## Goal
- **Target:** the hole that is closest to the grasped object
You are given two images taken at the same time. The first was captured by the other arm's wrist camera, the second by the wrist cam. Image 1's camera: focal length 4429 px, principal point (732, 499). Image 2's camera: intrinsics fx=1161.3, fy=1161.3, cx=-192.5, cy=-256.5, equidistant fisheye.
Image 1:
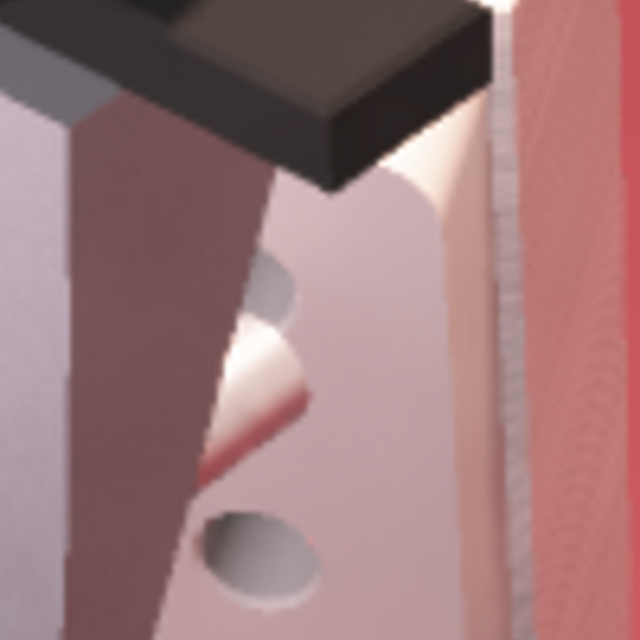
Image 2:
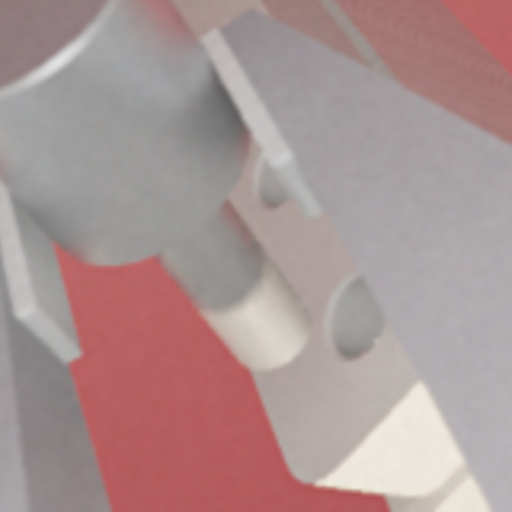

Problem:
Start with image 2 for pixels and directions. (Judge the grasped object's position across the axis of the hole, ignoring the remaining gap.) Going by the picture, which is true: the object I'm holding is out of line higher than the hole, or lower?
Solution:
lower
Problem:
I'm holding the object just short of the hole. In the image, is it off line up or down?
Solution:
down
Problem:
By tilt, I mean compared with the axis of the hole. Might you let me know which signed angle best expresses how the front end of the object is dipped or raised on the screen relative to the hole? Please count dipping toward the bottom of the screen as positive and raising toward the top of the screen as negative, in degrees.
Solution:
+23°
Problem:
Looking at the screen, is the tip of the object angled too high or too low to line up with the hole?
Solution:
Too low
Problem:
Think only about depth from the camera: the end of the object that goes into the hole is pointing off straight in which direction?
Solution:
Away from the camera
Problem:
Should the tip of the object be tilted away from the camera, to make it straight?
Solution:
No
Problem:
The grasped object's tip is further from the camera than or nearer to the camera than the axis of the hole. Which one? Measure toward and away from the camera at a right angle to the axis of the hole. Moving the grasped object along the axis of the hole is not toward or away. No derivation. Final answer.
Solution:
Further
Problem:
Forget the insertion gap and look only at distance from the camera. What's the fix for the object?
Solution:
Move it toward the camera.
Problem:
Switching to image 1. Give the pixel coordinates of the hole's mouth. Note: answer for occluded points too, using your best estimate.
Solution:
(229, 291)
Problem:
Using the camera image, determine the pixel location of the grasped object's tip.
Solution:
(263, 368)
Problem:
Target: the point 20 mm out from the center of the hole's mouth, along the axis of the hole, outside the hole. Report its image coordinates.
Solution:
(160, 470)
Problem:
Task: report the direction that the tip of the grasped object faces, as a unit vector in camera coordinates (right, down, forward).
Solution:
[0.62, -0.52, 0.59]
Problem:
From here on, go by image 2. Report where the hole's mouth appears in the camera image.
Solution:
(355, 315)
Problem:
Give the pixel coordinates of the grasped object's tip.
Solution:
(272, 333)
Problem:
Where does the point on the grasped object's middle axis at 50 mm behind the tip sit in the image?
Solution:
(31, 22)
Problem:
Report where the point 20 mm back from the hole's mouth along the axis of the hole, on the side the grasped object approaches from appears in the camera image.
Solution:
(211, 277)
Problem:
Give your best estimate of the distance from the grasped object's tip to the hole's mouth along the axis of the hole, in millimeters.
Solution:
9 mm
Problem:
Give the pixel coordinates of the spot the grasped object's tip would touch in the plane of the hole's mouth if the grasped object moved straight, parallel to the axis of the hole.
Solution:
(331, 347)
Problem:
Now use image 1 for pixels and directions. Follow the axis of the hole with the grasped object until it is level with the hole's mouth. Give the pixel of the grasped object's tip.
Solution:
(291, 293)
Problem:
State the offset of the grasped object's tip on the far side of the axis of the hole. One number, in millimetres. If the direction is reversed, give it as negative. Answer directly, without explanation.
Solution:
-2
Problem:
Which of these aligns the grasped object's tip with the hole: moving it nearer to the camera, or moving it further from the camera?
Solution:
Further
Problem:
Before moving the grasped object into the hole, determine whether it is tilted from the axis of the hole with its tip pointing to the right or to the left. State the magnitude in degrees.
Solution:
Right, 28°
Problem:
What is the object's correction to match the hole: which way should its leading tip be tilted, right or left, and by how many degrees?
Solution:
Left, 28 degrees
